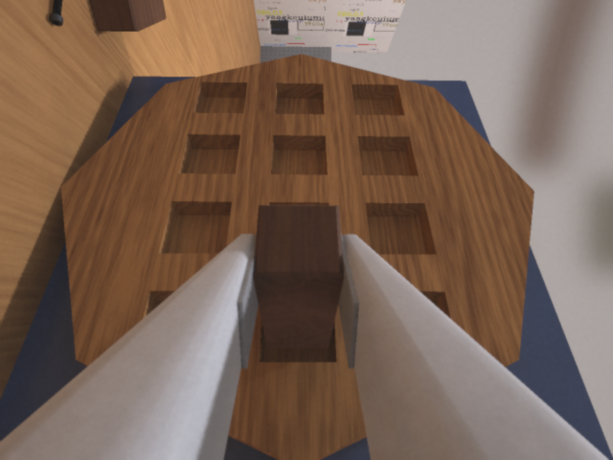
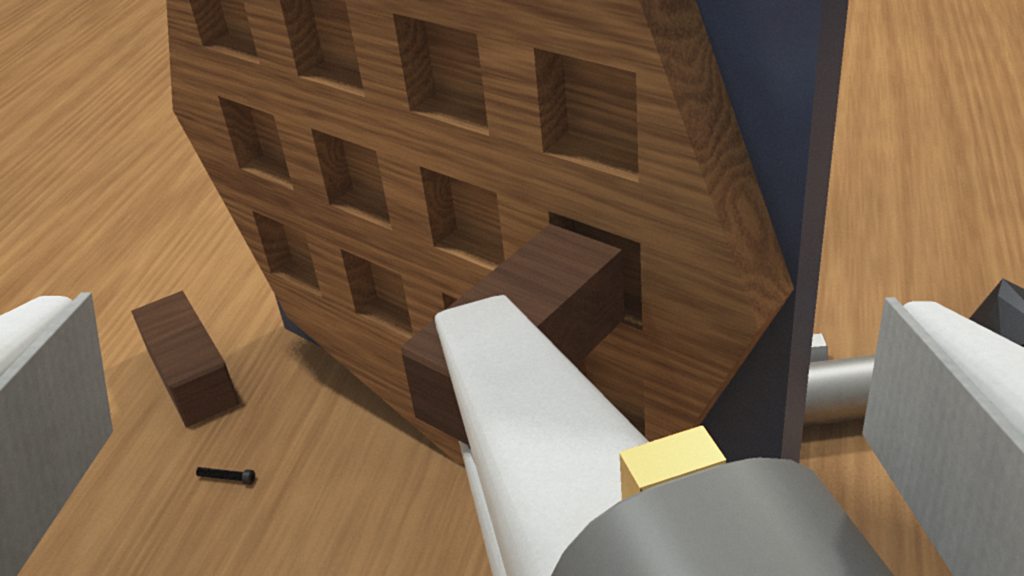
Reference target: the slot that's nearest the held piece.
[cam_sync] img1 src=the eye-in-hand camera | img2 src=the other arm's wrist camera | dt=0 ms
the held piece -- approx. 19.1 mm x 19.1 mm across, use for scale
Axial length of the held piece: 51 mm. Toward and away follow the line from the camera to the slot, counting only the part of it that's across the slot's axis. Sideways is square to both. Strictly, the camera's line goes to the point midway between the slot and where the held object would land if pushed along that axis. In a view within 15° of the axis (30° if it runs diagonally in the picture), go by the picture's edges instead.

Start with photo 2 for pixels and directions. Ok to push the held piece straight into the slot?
Yes. It's lined up and straight, so push it straight in.
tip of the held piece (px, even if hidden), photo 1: (298, 320)
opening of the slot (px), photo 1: (298, 324)
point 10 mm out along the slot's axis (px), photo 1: (298, 313)
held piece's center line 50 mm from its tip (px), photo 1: (298, 238)
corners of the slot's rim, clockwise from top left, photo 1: (263, 291), (333, 291), (336, 362), (259, 362)
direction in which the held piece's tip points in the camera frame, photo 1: [-0.02, 0.56, 0.83]
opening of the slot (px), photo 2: (595, 271)
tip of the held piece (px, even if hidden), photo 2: (589, 269)
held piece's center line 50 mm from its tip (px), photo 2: (442, 401)
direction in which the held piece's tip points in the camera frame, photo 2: [0.62, -0.53, 0.58]
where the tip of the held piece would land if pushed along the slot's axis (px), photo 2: (590, 269)
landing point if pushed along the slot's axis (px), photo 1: (298, 320)
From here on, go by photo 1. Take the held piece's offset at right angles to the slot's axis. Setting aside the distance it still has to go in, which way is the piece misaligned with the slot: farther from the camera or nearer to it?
Farther
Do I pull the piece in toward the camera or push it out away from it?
Pull it in toward the camera, 1.5 mm.
